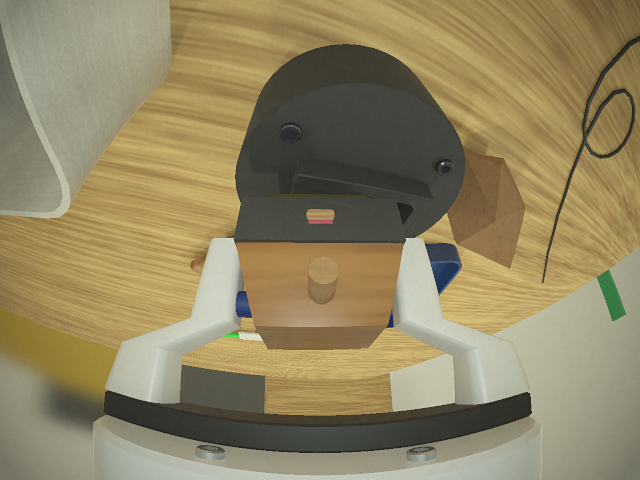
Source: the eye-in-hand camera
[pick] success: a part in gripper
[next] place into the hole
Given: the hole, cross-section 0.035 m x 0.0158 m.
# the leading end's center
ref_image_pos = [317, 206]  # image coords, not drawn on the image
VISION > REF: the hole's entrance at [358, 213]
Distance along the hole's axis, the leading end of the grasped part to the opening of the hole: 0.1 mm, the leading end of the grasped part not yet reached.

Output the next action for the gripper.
Twist the part 11 deg clockwise, as seen from its back end. Move the part 13 mm right and 5 mm farther from the camera. Then push it straight in.
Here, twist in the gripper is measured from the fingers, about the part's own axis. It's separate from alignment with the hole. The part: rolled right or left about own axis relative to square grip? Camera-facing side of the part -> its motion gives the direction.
Right
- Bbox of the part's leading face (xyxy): [267, 194, 367, 218]
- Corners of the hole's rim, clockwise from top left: [309, 187], [416, 206], [396, 234], [299, 221]
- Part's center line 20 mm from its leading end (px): [318, 263]
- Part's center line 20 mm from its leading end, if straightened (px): [318, 263]
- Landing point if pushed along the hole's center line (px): [317, 206]
